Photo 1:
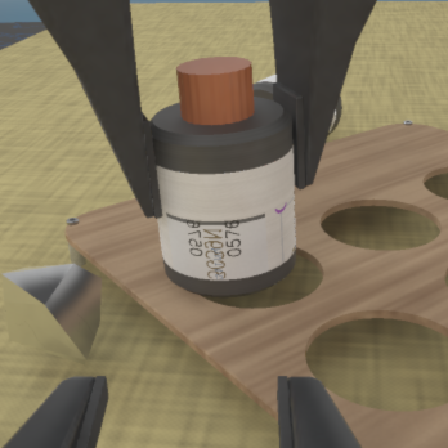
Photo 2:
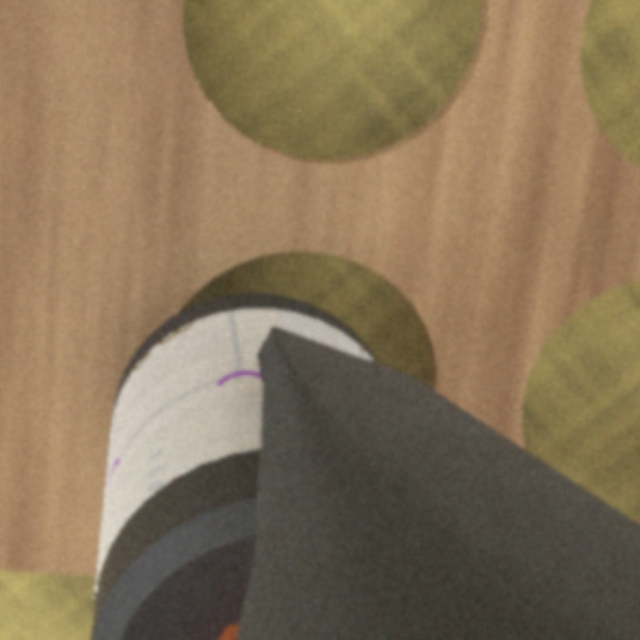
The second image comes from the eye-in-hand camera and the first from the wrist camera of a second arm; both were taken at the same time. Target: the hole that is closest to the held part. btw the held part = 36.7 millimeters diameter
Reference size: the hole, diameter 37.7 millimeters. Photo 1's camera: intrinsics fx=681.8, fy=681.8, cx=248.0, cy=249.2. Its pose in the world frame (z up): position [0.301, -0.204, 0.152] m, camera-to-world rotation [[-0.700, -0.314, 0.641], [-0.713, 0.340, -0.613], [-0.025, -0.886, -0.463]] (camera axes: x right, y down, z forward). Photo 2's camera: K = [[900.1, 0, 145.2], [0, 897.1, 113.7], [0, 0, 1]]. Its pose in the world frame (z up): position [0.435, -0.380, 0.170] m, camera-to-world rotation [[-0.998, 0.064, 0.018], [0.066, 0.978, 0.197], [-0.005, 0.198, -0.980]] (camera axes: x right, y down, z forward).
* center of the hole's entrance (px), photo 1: (255, 272)
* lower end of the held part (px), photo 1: (230, 266)
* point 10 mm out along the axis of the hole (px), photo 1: (254, 239)
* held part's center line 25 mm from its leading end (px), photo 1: (223, 183)
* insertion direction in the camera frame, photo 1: [0.03, 0.89, 0.46]
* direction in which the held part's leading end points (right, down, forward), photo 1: [0.06, 0.88, 0.47]
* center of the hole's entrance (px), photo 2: (295, 383)
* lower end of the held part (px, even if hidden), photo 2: (250, 412)
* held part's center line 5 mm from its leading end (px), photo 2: (254, 434)
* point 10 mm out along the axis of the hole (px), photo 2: (308, 423)
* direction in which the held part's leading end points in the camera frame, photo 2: [0.02, -0.23, 0.97]
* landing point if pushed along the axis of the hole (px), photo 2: (249, 409)
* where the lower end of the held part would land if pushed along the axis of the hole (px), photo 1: (230, 268)
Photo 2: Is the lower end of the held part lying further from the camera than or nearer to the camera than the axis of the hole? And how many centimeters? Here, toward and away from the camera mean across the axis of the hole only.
0.21 cm further
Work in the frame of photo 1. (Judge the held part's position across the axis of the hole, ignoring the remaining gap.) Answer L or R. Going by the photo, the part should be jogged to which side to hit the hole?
R
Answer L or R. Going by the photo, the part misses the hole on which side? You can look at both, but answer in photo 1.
L
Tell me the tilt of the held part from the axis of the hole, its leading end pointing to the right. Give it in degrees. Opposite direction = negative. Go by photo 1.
2
